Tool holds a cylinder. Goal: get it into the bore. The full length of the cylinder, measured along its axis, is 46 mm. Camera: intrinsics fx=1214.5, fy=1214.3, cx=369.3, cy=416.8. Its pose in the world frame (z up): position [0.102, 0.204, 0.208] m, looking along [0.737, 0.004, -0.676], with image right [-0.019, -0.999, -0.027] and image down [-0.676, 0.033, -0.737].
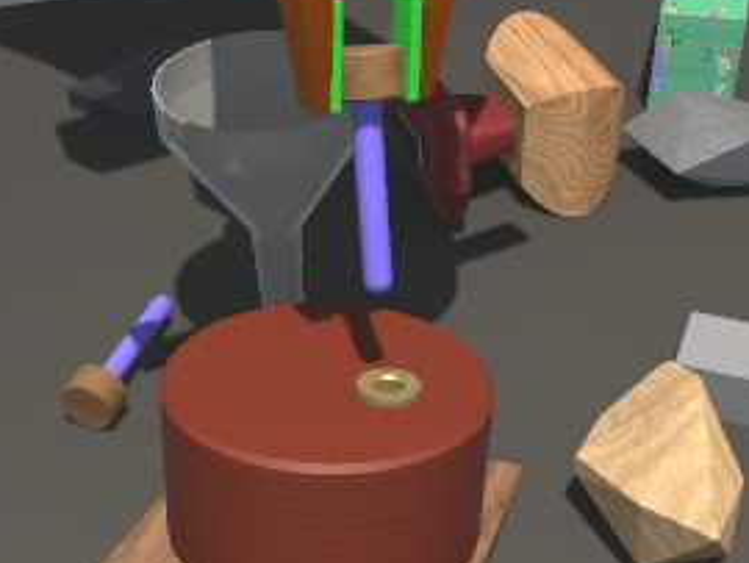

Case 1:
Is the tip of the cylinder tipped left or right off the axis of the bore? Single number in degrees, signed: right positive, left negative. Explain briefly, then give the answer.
Tip at [378, 293]
30 mm back along its center line: [368, 138]
If it were straight, that would be at [385, 145]
The difference has a component of 18.4 px left
At about 5.4 px/mm, that's 18.4 / 5.4 = 3.4 mm
Its tail end leans asin(3.4 / 30) = 7° that way, so its tip points right
Answer: 7
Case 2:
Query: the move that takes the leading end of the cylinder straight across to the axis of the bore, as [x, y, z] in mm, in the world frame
[-1.8, -2.9, 0.1]
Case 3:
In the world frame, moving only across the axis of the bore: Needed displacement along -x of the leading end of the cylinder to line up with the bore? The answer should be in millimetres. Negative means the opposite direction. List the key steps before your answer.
Move right ≈ 2.9 mm, along [-0.06, -1.00, -0.06]
Move farther from the camera ≈ -1.6 mm, along [0.98, -0.05, -0.19]
x: 2.9 × -0.06 + -1.6 × 0.98 = -1.7 mm
Answer: 1.7
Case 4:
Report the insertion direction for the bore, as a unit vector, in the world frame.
[-0.19, 0.07, -0.98]
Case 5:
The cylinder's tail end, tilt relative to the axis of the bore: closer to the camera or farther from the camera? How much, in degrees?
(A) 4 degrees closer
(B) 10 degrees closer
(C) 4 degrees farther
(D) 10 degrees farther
D
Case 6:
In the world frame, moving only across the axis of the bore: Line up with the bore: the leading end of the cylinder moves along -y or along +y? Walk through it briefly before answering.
Move right ≈ 2.9 mm, along [-0.06, -1.00, -0.06]
Move farther from the camera ≈ -1.6 mm, along [0.98, -0.05, -0.19]
y: 2.9 × -1.0 + -1.6 × -0.05 = -2.8 mm
Answer: -y
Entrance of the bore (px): [388, 384]
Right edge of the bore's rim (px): [403, 384]
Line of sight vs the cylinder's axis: 74 degrees
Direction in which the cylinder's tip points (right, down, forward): [0.07, 0.93, 0.37]
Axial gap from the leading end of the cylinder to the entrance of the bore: 19.5 mm
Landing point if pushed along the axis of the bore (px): [374, 379]
